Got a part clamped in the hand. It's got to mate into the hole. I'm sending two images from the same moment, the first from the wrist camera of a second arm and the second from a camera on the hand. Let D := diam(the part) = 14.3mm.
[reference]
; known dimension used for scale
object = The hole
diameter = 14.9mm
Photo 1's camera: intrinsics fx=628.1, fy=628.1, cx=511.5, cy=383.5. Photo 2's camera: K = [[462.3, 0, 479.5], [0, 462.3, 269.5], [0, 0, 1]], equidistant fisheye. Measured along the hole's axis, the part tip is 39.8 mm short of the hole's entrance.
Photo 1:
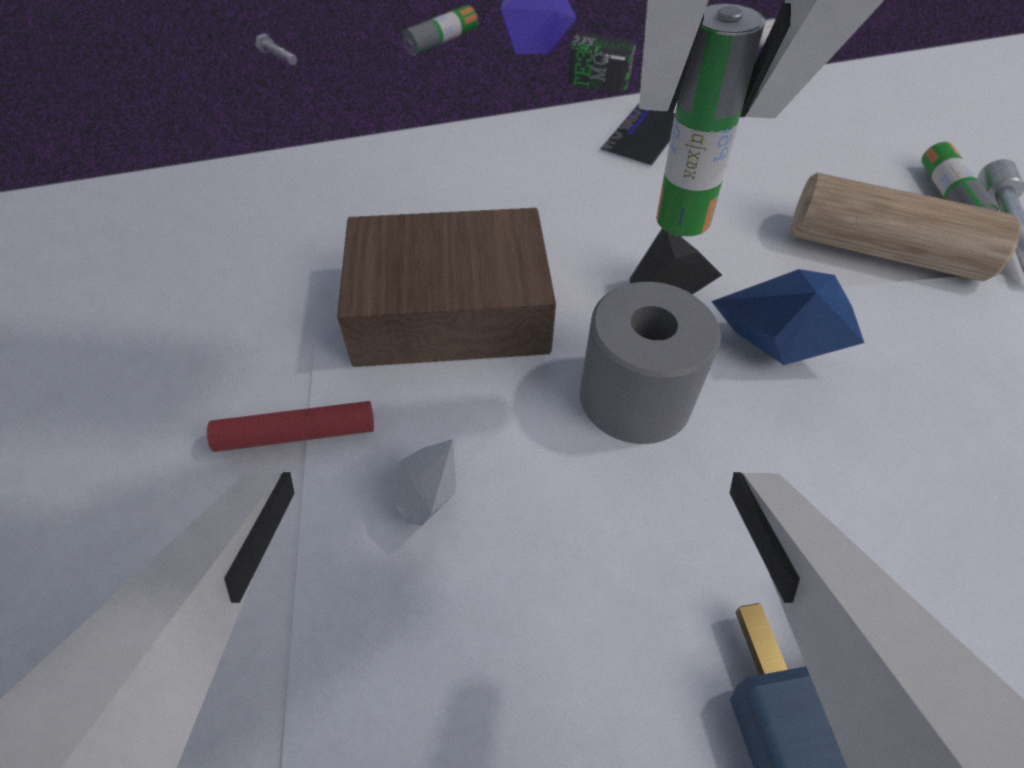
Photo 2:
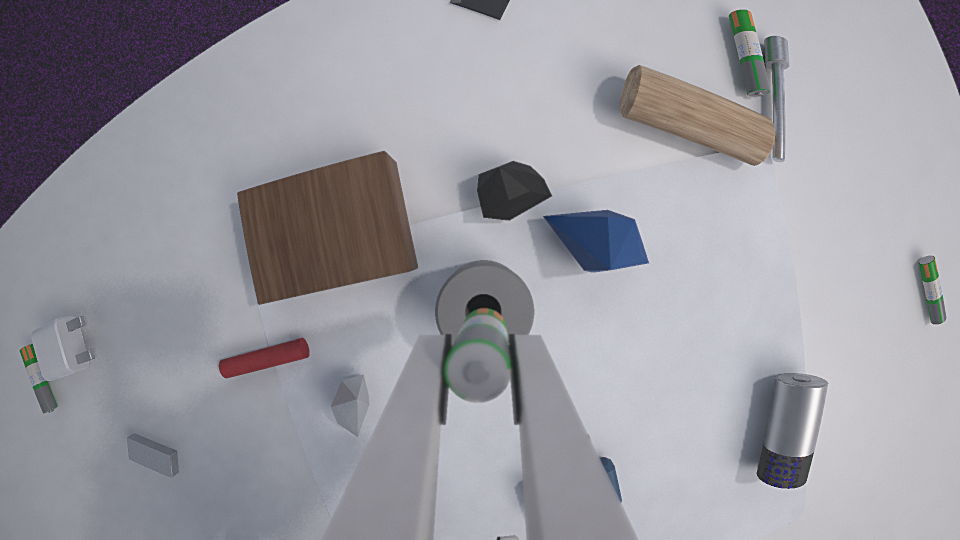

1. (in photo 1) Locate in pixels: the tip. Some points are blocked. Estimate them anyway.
(683, 220)

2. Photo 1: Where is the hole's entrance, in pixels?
(654, 322)

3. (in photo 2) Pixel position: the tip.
(484, 330)

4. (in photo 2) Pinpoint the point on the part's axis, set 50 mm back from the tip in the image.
(477, 372)

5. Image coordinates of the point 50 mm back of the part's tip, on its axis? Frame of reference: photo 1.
(729, 17)

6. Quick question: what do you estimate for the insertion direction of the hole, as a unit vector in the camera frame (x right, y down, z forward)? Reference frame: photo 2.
[0.00, -0.05, 1.00]

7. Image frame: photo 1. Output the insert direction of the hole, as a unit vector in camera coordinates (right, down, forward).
[-0.01, 0.61, 0.79]

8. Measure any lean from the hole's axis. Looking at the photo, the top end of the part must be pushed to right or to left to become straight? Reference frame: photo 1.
right

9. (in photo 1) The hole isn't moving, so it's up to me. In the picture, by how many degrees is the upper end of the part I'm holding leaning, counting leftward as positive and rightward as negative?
2°

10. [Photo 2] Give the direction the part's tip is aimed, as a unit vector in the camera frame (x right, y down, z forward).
[0.04, -0.05, 1.00]

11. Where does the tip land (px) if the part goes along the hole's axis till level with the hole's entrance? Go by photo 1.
(654, 323)

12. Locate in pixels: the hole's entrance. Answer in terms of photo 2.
(483, 312)

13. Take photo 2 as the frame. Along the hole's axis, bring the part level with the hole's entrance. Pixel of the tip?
(483, 312)

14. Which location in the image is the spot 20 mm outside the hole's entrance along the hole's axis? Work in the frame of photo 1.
(667, 275)
